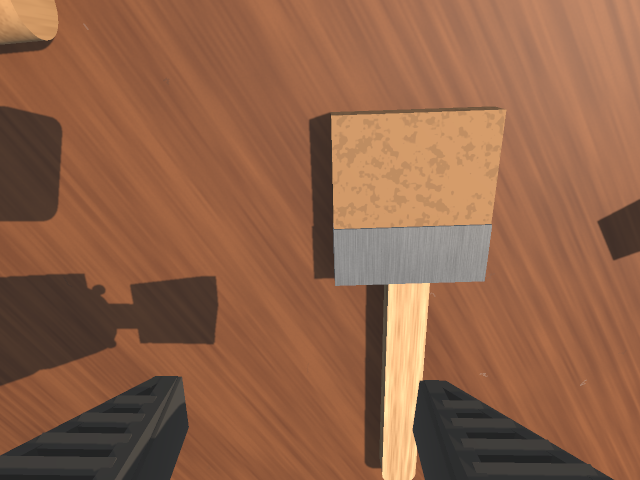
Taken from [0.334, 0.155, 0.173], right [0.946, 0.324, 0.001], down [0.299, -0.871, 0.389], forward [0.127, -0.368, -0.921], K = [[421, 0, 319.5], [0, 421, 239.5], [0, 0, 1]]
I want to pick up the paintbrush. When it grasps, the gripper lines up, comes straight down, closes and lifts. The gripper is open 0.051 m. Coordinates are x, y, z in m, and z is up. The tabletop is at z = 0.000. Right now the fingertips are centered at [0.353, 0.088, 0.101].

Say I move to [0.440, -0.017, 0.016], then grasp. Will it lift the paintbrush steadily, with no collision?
No

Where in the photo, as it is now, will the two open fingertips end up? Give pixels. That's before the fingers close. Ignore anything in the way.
[356, 468] and [453, 470]

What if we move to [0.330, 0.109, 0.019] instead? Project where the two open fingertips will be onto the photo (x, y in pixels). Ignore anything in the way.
[200, 184] and [336, 186]

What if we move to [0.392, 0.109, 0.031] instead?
[358, 244] and [496, 247]

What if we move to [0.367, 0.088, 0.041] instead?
[275, 287] and [418, 290]

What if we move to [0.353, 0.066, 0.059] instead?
[209, 356] and [362, 358]

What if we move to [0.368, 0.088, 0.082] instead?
[264, 362] and [453, 365]

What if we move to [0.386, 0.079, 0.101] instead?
[315, 463] and [527, 466]

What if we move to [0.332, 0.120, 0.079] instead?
[155, 210] and [371, 215]
